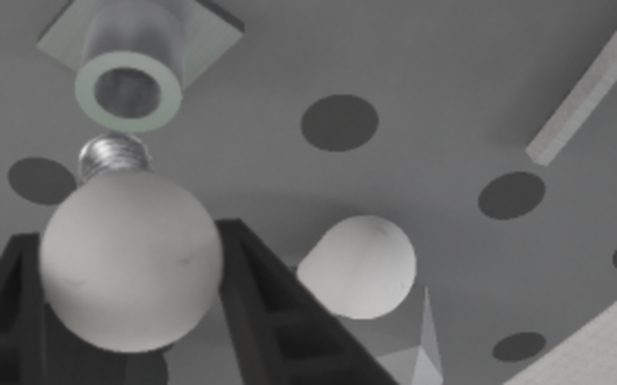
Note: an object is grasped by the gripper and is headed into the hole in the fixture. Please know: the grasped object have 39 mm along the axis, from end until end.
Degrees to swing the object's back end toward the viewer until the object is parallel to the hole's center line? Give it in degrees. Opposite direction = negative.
-16
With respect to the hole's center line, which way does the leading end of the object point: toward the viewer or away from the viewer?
away
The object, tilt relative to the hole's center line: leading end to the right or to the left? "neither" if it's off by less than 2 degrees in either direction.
left
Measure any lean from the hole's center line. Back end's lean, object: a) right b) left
a
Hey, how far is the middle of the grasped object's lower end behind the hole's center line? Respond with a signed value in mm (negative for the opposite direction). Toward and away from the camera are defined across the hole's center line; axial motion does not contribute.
-3.7
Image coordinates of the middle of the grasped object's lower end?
[114, 160]
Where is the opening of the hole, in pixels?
[127, 93]
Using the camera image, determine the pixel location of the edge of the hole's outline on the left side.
[93, 87]
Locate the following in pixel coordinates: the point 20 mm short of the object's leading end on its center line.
[126, 232]
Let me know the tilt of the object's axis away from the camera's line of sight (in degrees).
32
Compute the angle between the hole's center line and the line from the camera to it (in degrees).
42
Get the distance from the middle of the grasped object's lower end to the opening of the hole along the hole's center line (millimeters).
20.8
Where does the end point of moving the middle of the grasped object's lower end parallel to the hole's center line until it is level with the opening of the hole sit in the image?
[129, 78]
